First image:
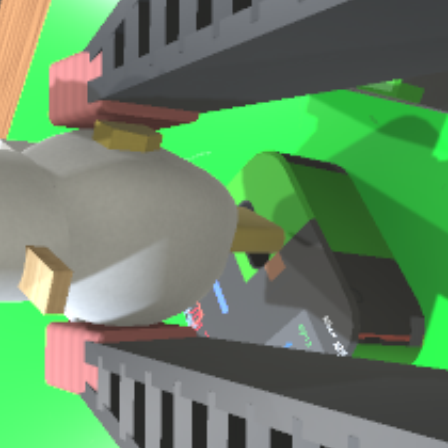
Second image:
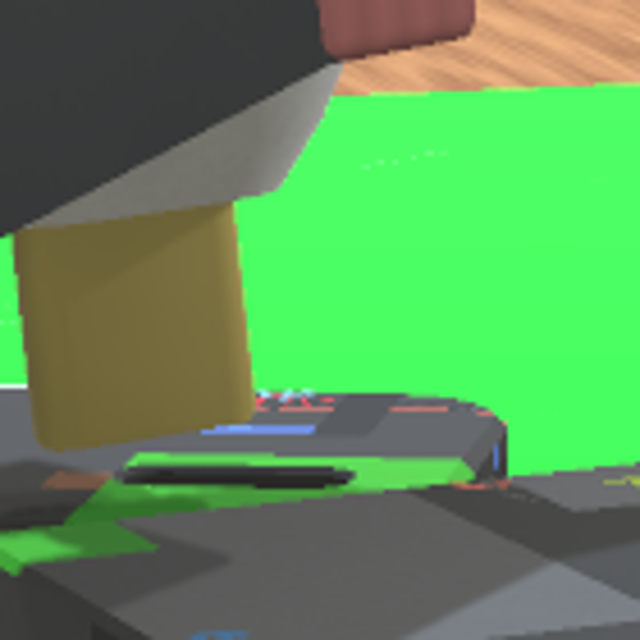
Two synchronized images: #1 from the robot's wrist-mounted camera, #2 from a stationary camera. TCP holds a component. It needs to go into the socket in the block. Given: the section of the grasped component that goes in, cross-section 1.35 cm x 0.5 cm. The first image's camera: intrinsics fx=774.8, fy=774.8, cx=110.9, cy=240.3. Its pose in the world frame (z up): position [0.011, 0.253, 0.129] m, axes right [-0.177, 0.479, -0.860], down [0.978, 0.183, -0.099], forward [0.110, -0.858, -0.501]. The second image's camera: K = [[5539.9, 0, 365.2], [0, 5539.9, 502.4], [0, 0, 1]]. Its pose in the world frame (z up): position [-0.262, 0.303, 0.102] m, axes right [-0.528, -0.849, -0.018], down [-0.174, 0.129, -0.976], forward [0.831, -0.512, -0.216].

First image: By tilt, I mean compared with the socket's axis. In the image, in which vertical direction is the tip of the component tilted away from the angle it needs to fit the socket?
Up

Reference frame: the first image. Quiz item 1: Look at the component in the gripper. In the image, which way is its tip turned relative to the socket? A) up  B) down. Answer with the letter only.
A

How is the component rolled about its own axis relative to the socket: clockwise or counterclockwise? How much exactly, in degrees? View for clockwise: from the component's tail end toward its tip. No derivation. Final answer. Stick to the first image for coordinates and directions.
counterclockwise, 31°

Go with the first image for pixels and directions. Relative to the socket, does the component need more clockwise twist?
Yes.

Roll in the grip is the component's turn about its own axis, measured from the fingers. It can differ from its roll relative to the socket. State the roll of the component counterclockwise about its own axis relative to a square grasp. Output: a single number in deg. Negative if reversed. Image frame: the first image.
-22

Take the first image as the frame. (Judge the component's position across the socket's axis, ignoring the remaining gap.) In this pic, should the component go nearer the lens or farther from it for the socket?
Farther

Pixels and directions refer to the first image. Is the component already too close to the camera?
Yes

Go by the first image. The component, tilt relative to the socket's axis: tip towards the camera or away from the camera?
away

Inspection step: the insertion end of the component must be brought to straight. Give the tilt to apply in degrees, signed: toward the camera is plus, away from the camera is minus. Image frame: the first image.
3°
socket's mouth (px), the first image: (251, 234)
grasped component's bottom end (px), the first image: (260, 229)
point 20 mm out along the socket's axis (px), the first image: (165, 222)
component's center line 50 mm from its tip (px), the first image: (9, 221)
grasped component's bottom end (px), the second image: (146, 432)
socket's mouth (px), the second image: (233, 476)
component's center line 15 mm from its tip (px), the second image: (118, 183)
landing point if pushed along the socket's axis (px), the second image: (148, 495)
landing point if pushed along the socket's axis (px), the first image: (276, 231)
